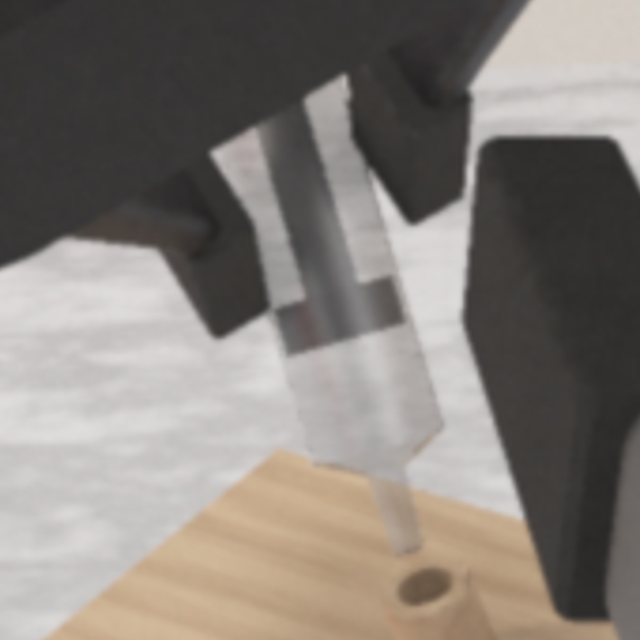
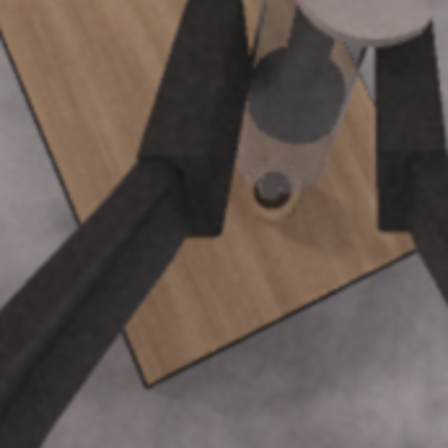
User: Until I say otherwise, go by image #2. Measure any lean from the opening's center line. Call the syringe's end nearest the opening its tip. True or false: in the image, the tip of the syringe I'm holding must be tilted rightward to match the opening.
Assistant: True

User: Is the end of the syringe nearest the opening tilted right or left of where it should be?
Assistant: left

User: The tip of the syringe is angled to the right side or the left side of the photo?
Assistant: It is angled to the left side.

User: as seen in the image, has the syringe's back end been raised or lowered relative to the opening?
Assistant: it's been raised.

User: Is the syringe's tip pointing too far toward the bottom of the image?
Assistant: Yes
